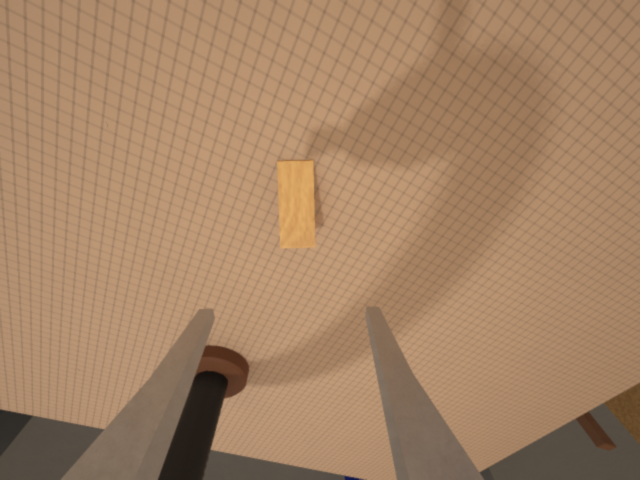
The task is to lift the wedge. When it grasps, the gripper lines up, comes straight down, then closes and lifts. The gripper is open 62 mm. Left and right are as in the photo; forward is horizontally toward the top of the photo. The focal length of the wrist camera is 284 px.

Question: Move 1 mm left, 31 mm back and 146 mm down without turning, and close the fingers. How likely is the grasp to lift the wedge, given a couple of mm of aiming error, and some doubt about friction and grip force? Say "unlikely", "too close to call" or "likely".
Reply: likely

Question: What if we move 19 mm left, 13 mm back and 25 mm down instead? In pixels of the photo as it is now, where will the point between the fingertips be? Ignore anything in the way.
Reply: (257, 294)

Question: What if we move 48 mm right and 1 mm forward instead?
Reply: (406, 308)

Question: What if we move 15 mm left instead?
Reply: (253, 312)

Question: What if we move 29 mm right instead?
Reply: (361, 310)

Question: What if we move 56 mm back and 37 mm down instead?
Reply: (299, 333)

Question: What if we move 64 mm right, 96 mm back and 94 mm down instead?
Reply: (377, 310)

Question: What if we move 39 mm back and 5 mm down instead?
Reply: (295, 360)

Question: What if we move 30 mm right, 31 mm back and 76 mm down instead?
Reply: (342, 263)
